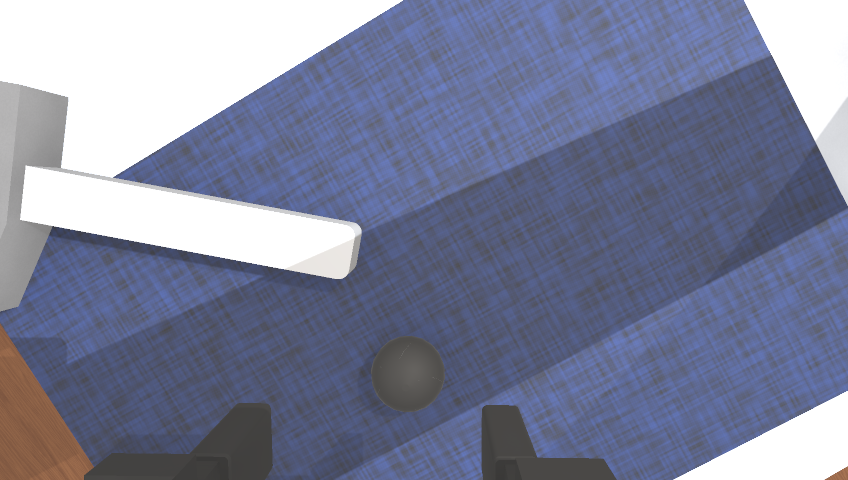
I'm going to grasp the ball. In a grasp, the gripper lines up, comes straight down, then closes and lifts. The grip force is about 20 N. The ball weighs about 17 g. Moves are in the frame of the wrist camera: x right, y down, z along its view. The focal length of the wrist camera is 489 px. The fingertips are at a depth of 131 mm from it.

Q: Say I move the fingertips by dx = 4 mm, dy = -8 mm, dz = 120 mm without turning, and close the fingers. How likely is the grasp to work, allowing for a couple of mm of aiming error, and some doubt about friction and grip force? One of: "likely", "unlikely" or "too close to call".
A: unlikely

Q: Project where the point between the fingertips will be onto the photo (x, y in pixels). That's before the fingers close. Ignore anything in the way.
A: (407, 327)

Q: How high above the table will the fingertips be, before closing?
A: 17 mm
